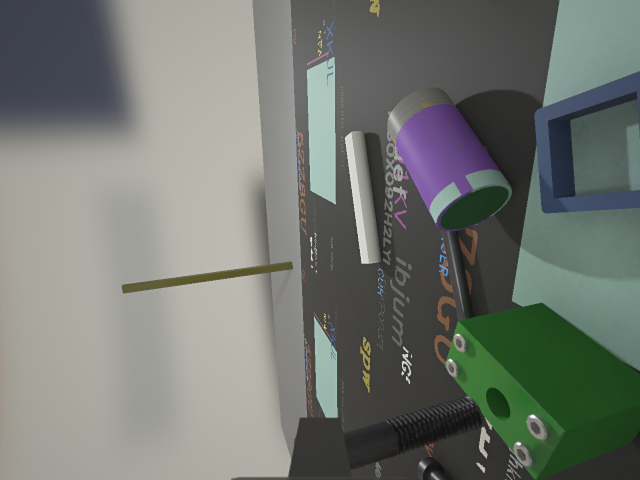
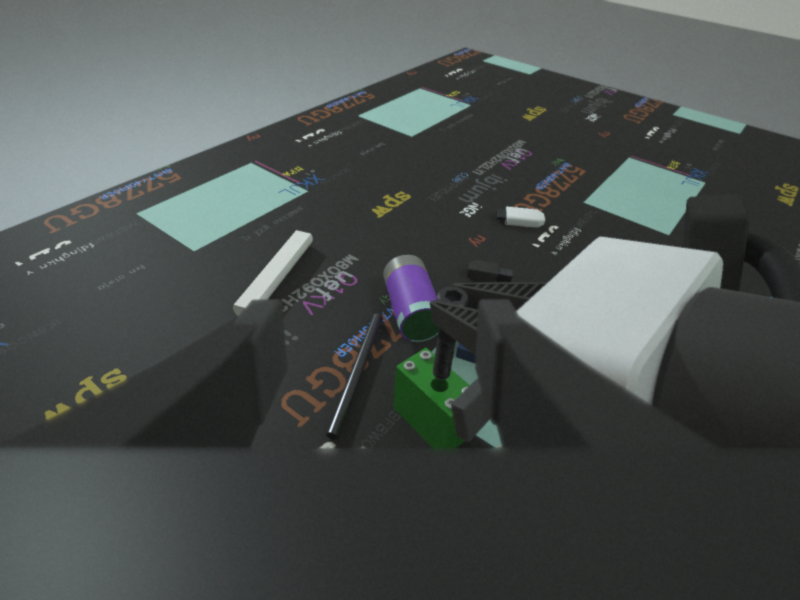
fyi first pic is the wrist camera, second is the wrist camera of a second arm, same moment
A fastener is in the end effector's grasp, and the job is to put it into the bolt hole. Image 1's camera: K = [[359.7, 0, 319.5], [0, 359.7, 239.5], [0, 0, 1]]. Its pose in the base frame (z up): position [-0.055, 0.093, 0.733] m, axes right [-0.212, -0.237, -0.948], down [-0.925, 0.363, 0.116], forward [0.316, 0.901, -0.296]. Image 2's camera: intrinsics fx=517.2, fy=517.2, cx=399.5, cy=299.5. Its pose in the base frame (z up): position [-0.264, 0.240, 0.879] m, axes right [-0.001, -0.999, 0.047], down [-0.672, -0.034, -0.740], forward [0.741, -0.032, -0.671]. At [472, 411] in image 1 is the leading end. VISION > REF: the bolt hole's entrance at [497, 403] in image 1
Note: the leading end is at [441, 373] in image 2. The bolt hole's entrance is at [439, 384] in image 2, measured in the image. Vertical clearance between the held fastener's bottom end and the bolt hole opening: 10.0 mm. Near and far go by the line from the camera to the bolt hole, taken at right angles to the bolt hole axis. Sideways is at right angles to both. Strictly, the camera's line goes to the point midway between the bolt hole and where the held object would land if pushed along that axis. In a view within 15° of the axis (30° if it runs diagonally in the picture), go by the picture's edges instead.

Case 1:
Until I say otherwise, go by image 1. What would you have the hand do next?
It's lined up and straight, so slide it straight in.

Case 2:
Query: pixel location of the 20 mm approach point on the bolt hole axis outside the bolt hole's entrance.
[446, 419]

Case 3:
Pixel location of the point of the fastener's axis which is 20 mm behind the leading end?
[418, 428]

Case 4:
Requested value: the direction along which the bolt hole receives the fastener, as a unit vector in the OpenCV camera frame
[0.95, -0.12, 0.30]

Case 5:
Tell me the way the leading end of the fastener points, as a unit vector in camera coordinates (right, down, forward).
[0.95, -0.12, 0.30]

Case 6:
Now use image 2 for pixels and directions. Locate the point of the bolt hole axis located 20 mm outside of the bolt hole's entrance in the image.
[443, 361]

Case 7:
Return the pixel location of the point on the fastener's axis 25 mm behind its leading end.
[446, 342]

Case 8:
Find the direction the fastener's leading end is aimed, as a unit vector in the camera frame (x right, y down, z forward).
[-0.05, 0.74, 0.67]

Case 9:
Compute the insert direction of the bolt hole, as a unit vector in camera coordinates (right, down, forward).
[-0.05, 0.74, 0.67]

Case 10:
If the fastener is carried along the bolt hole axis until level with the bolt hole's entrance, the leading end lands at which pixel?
[439, 384]

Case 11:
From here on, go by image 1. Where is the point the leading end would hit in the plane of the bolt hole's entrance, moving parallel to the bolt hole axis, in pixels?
[497, 404]
